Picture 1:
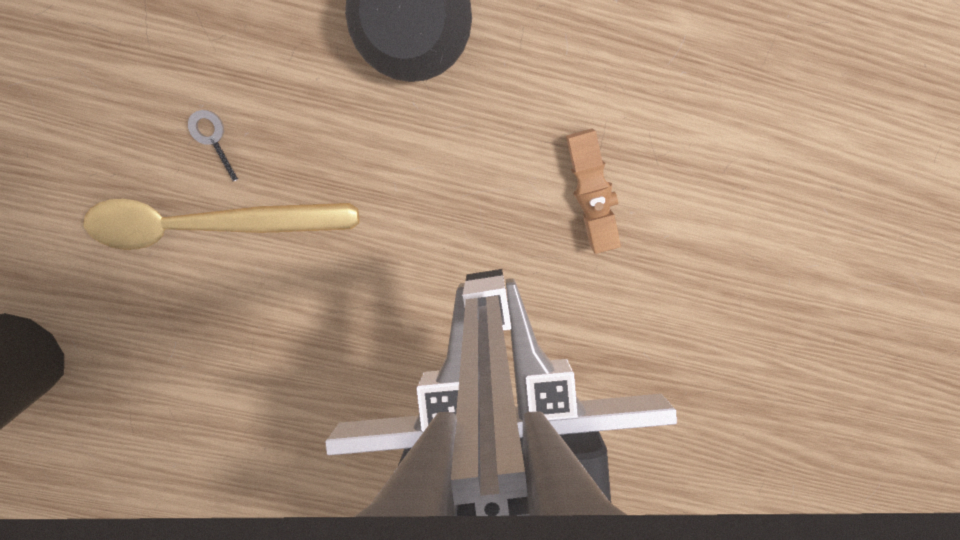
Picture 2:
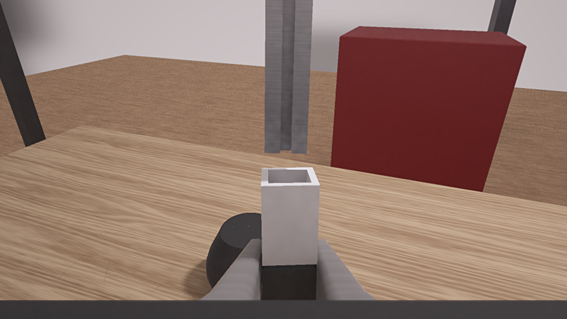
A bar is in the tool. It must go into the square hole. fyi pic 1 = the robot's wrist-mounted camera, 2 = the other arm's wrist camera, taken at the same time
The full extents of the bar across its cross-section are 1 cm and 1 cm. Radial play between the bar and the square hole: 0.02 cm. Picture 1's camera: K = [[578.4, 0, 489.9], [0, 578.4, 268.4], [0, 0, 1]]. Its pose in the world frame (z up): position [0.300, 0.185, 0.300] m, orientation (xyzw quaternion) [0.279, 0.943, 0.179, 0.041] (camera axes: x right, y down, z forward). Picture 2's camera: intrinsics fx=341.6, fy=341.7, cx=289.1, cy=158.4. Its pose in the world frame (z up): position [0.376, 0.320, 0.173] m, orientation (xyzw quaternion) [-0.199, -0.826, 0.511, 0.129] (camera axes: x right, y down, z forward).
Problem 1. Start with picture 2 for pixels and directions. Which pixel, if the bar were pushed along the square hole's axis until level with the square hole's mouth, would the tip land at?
(285, 173)
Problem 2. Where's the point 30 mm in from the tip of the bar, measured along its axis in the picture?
(288, 19)
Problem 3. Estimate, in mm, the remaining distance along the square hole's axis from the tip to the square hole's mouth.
6.7 mm
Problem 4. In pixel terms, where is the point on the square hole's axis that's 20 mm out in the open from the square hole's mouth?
(289, 95)
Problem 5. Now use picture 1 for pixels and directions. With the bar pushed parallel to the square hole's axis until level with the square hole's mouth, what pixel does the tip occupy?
(483, 307)
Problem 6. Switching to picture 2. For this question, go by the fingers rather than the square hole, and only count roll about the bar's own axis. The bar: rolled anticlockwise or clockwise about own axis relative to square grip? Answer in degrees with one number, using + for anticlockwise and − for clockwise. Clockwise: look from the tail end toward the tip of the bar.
+6
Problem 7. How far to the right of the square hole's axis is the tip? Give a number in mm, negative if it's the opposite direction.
-0.8
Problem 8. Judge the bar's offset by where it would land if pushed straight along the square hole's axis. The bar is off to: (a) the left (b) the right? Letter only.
a
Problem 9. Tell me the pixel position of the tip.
(285, 148)
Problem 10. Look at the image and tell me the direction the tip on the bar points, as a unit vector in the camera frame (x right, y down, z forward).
[-0.03, 0.96, 0.27]
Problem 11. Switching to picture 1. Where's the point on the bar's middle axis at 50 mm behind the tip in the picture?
(486, 370)
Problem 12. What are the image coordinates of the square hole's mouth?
(487, 312)
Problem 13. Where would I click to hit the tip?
(483, 312)
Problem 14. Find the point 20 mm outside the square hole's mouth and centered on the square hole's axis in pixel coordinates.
(486, 330)
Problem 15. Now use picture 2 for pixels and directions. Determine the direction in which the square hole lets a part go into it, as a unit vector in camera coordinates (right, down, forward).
[-0.01, 0.96, 0.28]
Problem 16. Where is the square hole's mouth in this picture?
(288, 175)
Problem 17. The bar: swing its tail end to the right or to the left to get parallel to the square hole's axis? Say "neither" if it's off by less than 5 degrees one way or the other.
neither
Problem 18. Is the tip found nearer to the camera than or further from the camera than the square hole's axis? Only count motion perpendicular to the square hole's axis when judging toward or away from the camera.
further
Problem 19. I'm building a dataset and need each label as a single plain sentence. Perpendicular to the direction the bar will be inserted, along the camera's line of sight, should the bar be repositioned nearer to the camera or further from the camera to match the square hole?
It should be repositioned nearer to the camera.
